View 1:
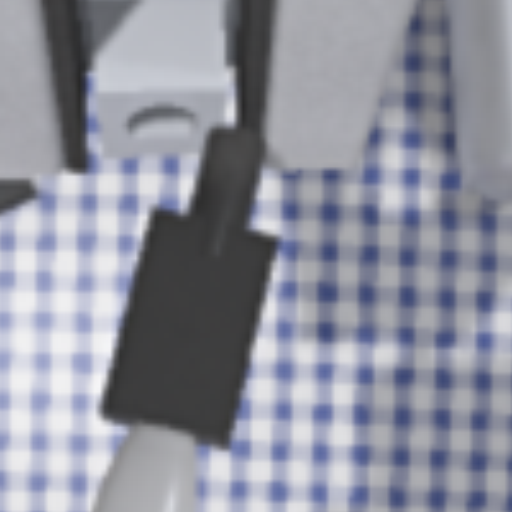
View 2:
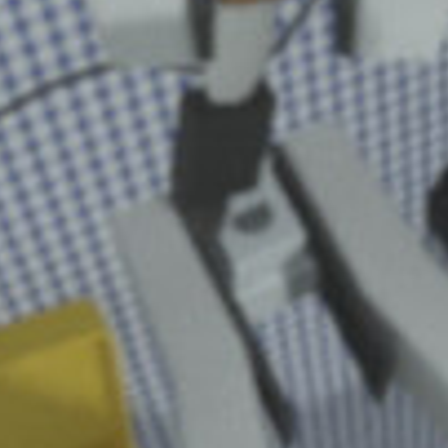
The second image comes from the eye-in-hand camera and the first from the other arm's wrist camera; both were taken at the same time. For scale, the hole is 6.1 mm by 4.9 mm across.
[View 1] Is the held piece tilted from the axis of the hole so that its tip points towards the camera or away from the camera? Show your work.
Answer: If it were straight, the held piece would be seen about 59° from end-on
It's seen about 67° from end-on
Its rear end leans 67 - 59 = 8° away from the camera, so its tip points towards the camera
=> Towards
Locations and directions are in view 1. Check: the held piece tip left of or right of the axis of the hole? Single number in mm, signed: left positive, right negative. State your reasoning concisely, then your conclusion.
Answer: Tip at (238, 138), hole at (162, 124)
Gap along the axis ≈ 0.9 mm
Pushed straight in, it lands at (237, 129)
Its miss has a component of 74.9 px right
Scale that way ≈ 11.84 px/mm
Offset = 74.9 / 11.84 = 6.3 mm
=> -6.3
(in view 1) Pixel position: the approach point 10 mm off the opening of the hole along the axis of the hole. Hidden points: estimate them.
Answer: (165, 228)
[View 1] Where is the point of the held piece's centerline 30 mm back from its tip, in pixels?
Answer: (153, 477)
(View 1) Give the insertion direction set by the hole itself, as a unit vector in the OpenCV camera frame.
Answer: [-0.02, -0.97, 0.23]
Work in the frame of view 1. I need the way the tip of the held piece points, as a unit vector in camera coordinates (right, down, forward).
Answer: [0.24, -0.97, 0.07]
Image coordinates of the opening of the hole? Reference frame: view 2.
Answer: (251, 215)
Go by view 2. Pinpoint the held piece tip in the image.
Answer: (205, 226)
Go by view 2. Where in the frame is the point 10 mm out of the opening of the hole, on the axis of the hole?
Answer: (248, 184)
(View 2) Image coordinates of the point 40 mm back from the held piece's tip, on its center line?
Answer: (245, 8)
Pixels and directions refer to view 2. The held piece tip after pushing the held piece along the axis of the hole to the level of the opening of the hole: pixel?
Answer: (206, 228)
